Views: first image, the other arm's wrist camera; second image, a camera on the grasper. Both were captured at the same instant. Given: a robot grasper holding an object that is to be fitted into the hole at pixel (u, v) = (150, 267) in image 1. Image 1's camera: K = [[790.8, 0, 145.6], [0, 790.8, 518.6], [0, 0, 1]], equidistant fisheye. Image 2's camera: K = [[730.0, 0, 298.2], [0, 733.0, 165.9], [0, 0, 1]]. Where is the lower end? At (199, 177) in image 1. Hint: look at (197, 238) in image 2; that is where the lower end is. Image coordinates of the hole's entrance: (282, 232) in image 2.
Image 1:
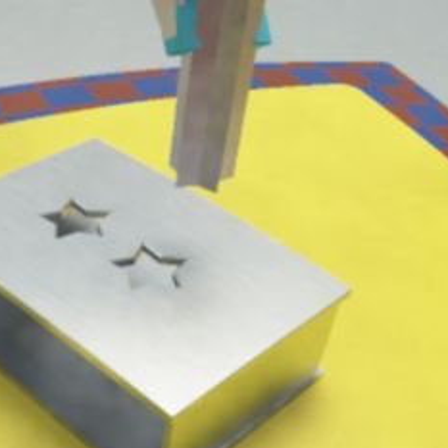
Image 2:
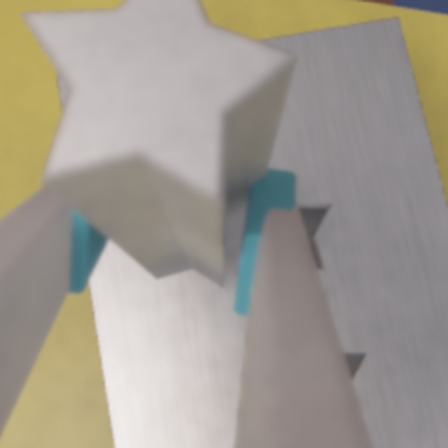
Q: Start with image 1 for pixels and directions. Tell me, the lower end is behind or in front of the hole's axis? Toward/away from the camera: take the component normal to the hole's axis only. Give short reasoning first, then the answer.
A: Lower end at (199, 177), hole at (150, 267)
Gap along the axis ≈ 33.0 mm
Pushed straight in, it lands at (189, 243)
Its miss has a component of 28.3 px away from the viewer
Scale that way ≈ 1.44 px/mm
Offset = 28.3 / 1.44 = 19.7 mm
Answer: behind
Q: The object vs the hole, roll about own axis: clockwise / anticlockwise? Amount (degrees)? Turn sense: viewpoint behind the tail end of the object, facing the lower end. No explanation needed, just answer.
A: 19 degrees clockwise
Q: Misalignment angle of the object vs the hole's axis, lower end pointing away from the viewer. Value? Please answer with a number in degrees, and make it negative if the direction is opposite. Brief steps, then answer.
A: If it were straight, the object would be seen about 59° from end-on
It's seen about 59° from end-on
Its tail end leans 59 - 59 = 0°
Answer: 0
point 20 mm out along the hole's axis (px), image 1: (155, 226)
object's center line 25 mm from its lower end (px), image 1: (207, 122)
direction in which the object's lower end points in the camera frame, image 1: [-0.08, 0.56, 0.83]
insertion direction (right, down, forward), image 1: [-0.08, 0.56, 0.83]
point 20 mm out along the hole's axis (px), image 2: (287, 222)
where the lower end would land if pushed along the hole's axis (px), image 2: (201, 253)
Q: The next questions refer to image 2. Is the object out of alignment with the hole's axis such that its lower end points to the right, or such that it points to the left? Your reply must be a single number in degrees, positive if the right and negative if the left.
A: 0
